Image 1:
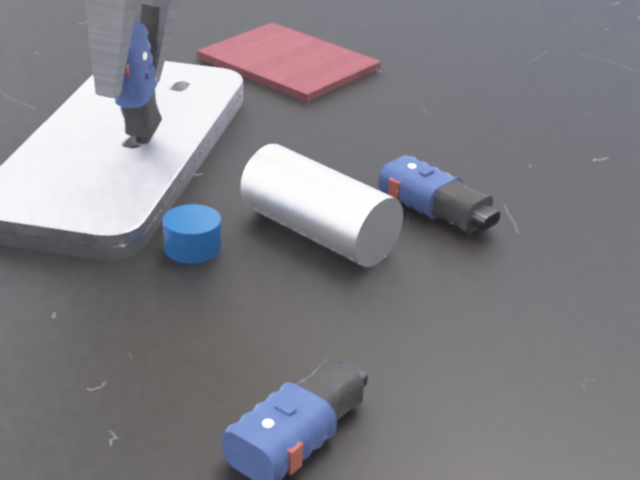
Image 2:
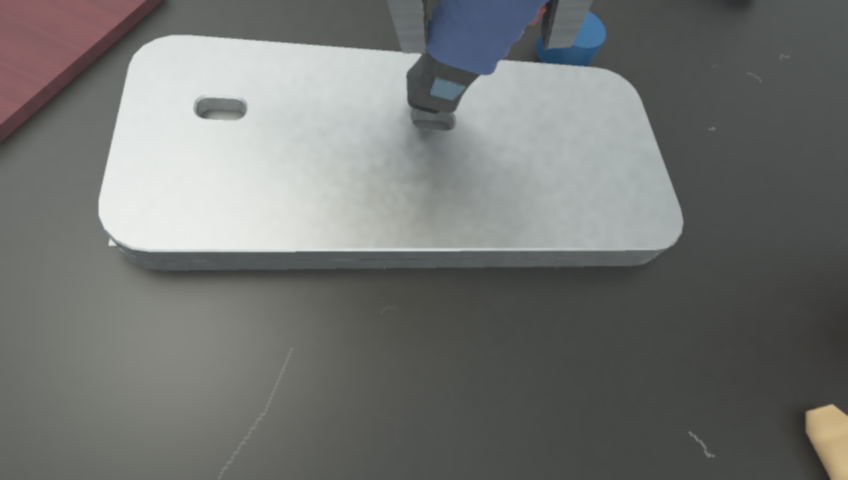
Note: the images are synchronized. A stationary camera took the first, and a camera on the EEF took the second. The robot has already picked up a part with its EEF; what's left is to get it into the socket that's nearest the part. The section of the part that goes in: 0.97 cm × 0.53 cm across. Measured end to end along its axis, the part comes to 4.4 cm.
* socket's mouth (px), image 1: [134, 140]
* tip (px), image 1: [146, 136]
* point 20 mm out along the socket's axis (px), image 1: [131, 90]
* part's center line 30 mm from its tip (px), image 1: [131, 69]
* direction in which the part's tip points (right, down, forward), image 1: [0.06, 0.71, 0.70]
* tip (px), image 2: [423, 103]
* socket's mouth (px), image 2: [433, 118]
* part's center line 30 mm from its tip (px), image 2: [482, 14]
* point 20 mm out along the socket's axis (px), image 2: [451, 59]
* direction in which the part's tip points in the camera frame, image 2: [-0.41, 0.39, 0.82]
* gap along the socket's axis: 1.3 mm
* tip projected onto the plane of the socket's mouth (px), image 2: [422, 106]
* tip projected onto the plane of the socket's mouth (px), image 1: [146, 139]
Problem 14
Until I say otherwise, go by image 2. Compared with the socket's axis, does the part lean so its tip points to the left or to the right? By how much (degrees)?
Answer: left, 14°
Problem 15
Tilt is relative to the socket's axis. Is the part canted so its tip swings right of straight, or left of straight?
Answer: Left
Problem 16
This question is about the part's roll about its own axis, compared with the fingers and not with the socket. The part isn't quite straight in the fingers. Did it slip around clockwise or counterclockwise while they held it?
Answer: It slipped around counterclockwise, 3 degrees.
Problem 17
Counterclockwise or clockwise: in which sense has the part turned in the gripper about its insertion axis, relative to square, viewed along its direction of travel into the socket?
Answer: Counterclockwise
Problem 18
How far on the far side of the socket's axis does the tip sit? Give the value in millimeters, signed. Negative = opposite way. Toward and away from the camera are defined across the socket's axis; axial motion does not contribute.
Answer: 2.7
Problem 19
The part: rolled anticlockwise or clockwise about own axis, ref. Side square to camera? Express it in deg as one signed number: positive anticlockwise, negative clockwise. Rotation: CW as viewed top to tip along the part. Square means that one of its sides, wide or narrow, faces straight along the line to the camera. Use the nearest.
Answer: 28
